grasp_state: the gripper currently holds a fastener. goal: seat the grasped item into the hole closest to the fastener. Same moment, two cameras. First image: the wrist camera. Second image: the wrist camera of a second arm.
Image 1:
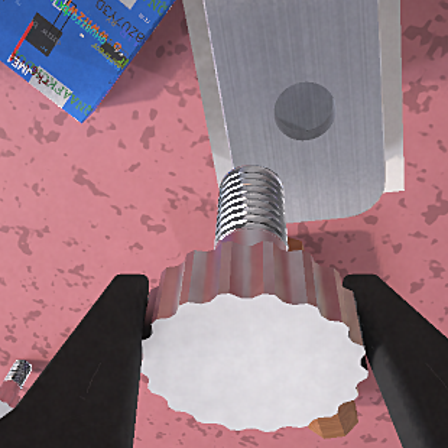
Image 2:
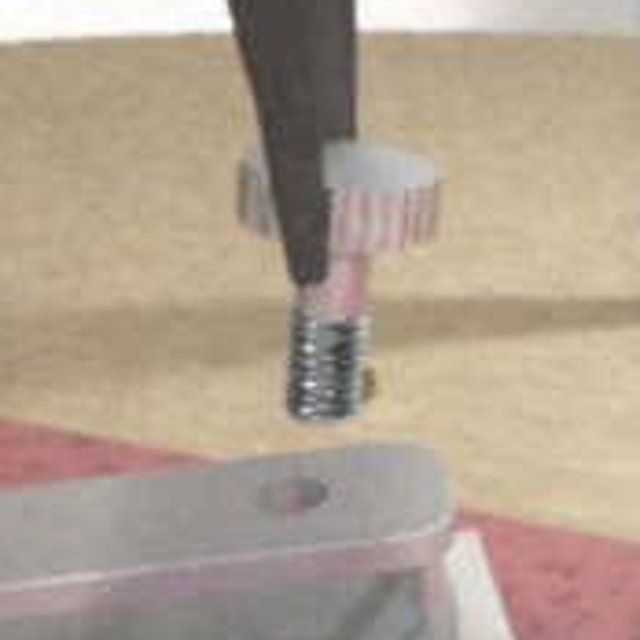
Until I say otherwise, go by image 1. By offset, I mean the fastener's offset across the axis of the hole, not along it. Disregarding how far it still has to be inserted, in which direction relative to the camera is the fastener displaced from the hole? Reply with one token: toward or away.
away
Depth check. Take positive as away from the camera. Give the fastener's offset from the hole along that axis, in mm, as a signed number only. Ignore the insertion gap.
+7.5
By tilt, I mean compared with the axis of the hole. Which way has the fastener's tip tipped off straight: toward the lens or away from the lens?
Toward the lens, by 10°.
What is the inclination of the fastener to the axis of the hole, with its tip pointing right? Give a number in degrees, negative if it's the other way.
-2
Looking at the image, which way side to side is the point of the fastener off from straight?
Left
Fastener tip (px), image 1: (251, 189)
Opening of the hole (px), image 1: (304, 112)
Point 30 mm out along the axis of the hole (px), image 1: (313, 172)
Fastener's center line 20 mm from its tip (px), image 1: (250, 266)
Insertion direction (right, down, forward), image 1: [0.15, -0.47, 0.87]
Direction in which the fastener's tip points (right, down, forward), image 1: [0.10, -0.61, 0.78]
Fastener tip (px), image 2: (320, 410)
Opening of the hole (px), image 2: (289, 495)
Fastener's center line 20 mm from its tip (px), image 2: (331, 286)
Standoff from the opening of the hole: 20.8 mm
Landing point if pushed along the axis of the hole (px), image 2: (333, 526)
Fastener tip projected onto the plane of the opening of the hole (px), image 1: (255, 147)
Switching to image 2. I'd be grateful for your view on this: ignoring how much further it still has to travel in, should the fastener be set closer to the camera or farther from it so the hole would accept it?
farther
